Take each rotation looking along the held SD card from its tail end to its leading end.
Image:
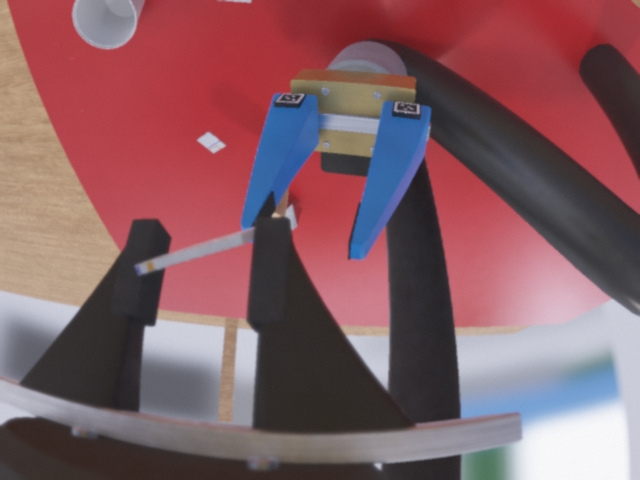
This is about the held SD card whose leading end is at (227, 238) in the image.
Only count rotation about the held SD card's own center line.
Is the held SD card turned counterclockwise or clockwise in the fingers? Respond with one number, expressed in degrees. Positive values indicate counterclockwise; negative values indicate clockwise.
15.5
